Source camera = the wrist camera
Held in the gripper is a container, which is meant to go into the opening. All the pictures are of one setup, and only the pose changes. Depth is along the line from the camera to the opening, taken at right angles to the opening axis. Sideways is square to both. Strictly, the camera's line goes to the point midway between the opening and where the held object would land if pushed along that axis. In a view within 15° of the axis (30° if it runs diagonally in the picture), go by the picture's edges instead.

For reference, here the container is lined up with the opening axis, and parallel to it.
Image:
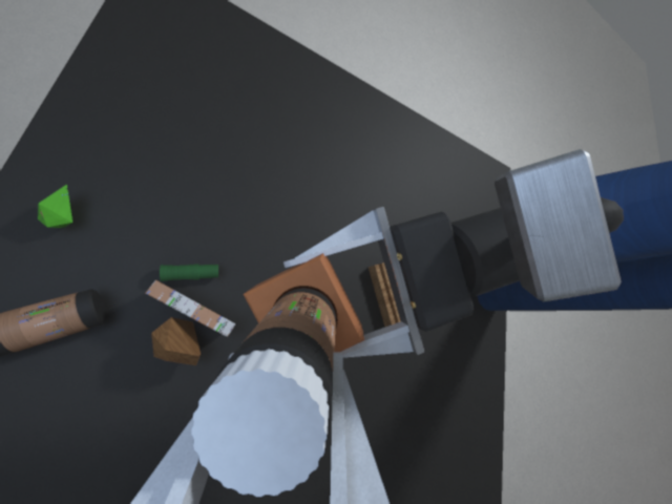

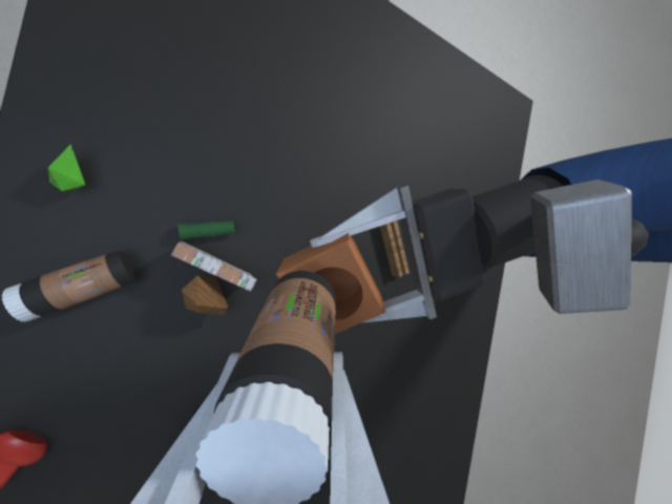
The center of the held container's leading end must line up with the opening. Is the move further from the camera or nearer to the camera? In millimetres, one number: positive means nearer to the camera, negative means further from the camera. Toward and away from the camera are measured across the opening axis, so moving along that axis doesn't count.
-6

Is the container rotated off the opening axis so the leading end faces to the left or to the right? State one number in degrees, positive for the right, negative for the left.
0

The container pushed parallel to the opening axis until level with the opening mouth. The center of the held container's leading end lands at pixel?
[307, 284]

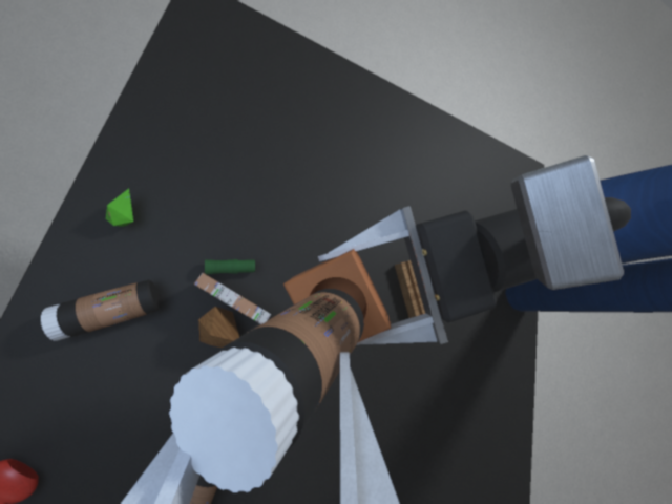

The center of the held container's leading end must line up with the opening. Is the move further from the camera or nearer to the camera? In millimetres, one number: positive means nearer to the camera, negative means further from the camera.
1

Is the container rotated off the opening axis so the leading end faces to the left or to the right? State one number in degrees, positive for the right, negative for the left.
12

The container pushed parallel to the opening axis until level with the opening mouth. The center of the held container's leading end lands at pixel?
[337, 307]

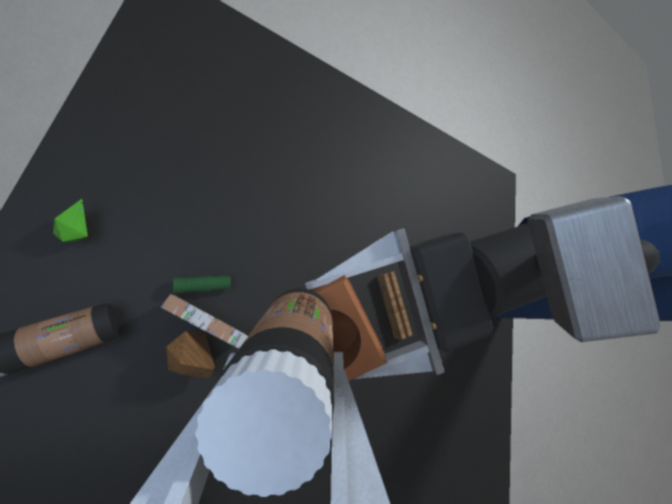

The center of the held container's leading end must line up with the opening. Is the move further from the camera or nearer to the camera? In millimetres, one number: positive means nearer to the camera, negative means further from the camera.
-10

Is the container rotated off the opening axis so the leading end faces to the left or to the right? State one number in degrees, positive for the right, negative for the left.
-2

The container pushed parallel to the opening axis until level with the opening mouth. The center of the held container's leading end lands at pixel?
[300, 318]

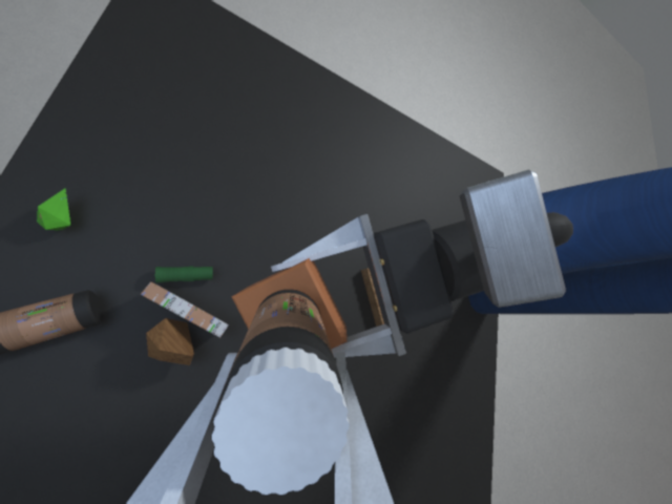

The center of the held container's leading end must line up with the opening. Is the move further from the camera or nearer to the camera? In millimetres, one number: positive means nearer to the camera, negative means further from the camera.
-3

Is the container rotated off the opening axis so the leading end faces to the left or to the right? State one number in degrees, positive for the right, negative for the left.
-8

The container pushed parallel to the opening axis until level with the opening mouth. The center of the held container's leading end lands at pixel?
[290, 314]

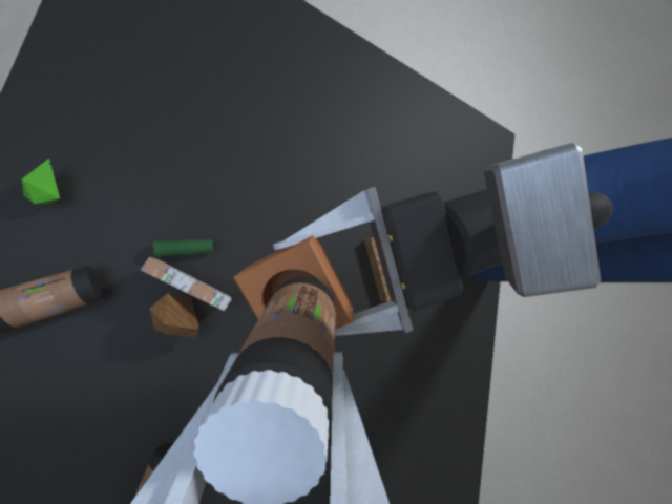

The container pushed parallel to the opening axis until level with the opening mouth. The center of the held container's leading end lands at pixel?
[305, 302]

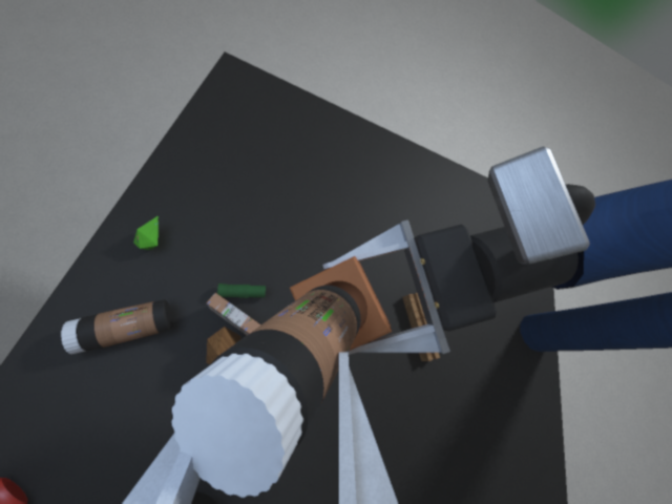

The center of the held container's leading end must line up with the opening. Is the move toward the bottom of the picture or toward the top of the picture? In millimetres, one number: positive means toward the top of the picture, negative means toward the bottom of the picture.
0

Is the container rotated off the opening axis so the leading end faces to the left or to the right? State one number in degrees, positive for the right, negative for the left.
8

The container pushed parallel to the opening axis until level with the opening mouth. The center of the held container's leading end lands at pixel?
[338, 309]
